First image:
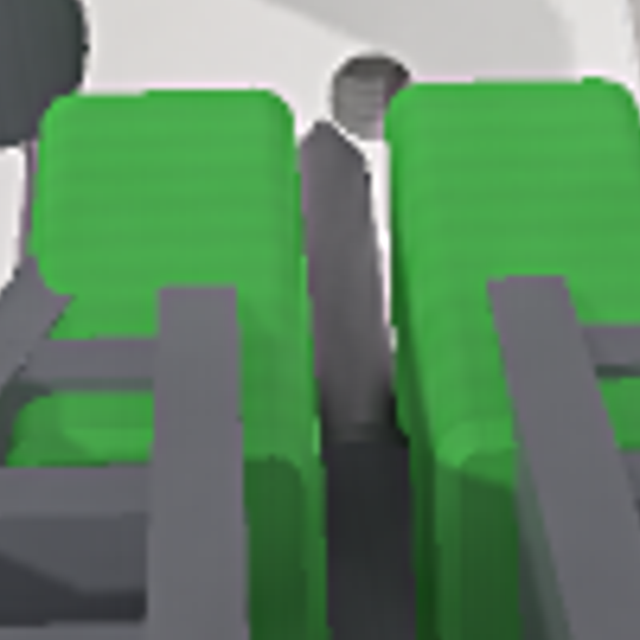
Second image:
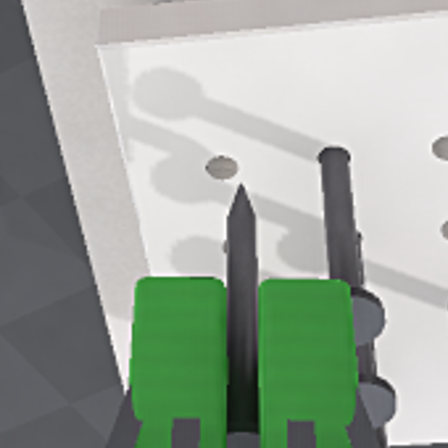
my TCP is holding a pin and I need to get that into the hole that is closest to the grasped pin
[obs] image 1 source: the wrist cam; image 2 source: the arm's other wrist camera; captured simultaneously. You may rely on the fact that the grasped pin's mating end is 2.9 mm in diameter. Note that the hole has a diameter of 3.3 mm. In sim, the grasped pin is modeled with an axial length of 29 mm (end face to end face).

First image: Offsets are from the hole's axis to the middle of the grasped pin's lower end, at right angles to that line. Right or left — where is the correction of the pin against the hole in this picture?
Right
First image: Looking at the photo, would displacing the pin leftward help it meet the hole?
No
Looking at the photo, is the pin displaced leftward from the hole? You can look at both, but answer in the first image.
Yes
